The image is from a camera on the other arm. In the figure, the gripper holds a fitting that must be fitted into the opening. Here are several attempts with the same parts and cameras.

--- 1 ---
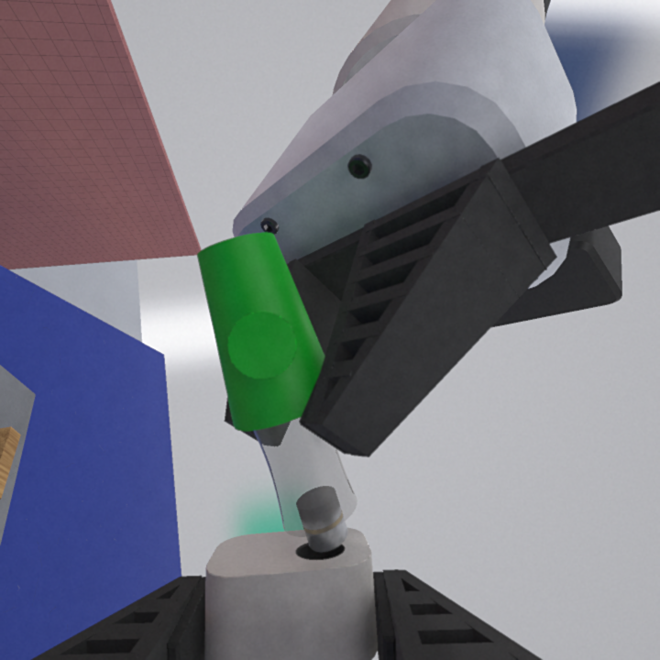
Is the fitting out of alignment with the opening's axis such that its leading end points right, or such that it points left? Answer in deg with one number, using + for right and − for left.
14.6

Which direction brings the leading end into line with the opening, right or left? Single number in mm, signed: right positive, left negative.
-1.8

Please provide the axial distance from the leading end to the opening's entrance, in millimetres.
1.5 mm

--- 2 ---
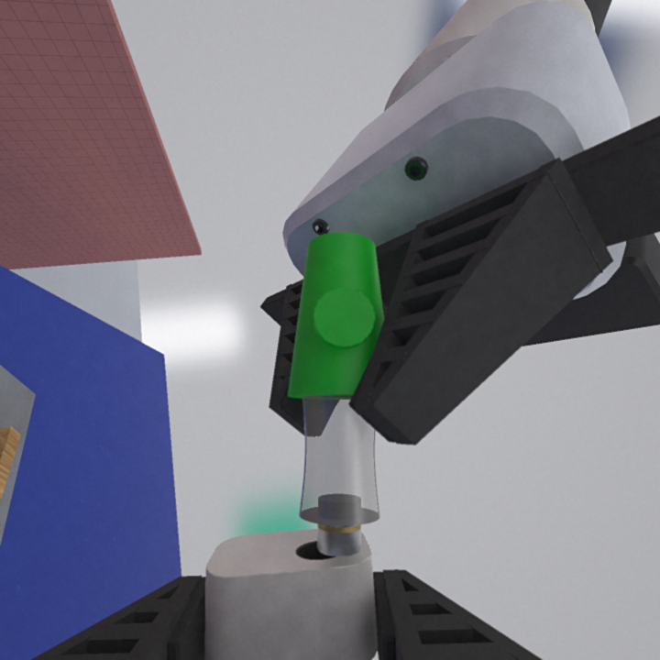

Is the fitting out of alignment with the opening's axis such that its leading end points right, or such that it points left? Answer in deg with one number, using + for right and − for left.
-3.8

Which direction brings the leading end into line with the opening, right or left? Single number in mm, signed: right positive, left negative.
-3.7

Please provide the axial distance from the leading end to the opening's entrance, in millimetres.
1.4 mm

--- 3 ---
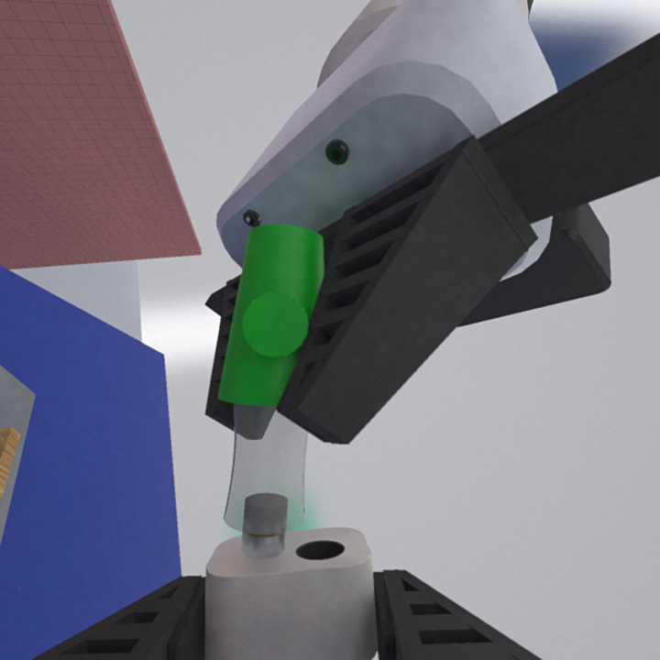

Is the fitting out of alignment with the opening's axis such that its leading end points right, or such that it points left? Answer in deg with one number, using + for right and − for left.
-5.9

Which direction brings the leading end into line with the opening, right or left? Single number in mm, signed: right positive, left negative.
11.1

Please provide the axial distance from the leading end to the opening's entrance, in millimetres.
1.8 mm

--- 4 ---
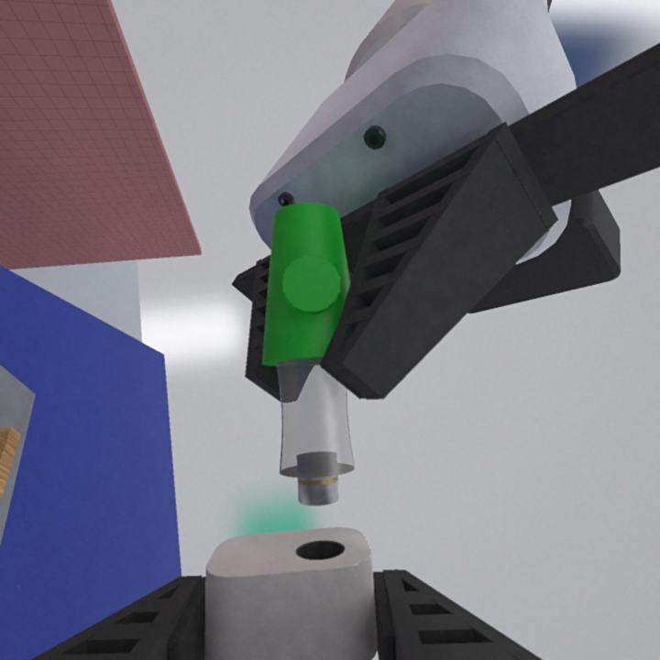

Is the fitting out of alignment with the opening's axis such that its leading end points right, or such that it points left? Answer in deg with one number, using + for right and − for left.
0.0

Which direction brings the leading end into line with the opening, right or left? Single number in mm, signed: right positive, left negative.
-0.1

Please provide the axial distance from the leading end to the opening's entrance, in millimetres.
9.1 mm

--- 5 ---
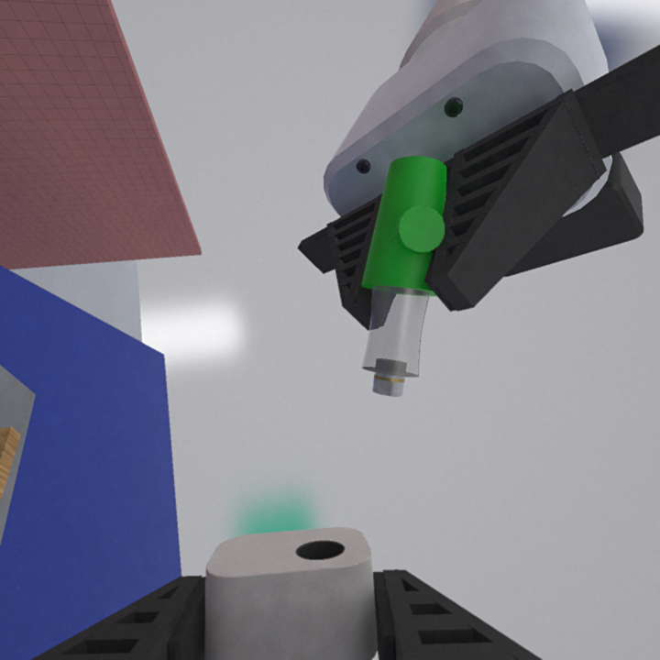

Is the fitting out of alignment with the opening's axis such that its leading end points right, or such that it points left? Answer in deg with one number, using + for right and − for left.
-11.2

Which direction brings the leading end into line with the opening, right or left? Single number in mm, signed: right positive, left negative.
-17.6

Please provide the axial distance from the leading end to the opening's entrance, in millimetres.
29.7 mm
